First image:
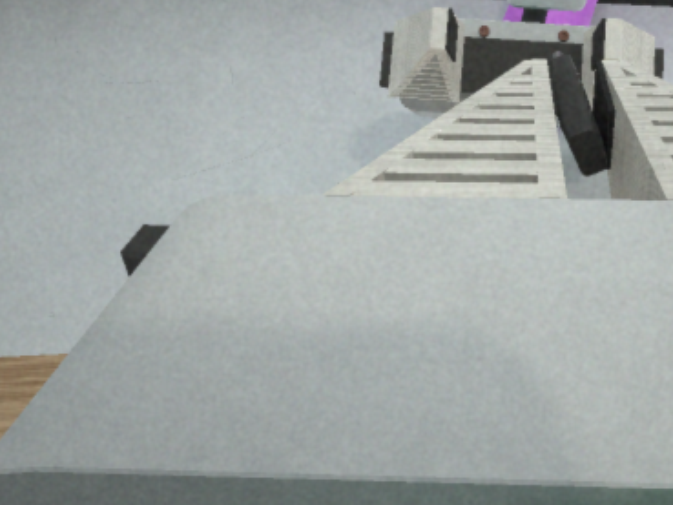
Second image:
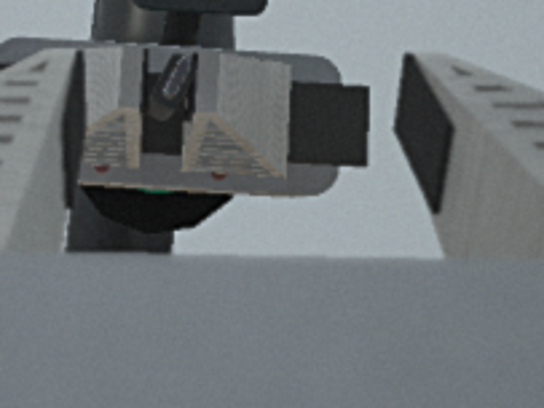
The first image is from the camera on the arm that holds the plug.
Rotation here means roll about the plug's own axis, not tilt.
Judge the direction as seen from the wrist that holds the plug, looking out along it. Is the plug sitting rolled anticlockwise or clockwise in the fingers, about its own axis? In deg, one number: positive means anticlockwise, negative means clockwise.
+24
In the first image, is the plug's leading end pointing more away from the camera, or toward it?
away
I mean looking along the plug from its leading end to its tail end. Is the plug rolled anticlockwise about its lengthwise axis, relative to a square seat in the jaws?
no
